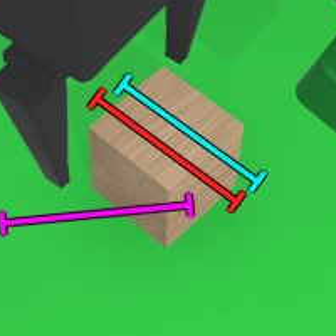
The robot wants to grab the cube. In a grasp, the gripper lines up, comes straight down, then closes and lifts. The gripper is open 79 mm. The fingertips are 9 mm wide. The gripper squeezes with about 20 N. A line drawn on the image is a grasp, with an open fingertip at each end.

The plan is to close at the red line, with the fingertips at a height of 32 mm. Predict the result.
It's held firmly, and lifts cleanly.
